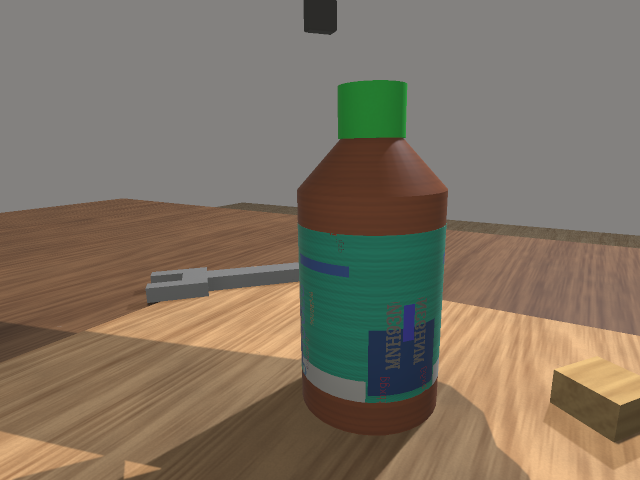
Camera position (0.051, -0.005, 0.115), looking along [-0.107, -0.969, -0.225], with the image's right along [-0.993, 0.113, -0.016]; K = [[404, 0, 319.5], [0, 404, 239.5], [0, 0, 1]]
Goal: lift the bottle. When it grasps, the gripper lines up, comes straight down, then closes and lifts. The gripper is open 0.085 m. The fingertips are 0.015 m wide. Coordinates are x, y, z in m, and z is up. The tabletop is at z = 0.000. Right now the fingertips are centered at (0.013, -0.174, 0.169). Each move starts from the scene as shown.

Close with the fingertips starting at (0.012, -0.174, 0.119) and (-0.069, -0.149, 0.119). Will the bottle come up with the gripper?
No

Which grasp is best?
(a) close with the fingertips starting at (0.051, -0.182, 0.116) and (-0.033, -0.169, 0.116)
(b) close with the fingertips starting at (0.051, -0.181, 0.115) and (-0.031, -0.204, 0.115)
(a)

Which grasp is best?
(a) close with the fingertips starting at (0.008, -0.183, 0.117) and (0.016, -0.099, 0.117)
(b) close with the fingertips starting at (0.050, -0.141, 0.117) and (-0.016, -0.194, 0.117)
(b)

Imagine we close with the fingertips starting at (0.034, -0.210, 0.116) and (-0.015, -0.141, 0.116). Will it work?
Yes.

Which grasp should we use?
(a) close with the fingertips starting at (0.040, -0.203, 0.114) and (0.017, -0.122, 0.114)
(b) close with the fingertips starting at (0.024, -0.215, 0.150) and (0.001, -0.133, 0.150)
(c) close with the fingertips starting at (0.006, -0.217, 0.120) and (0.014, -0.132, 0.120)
(c)

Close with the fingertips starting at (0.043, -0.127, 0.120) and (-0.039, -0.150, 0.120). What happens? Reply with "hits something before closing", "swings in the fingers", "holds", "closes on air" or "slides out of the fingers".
closes on air
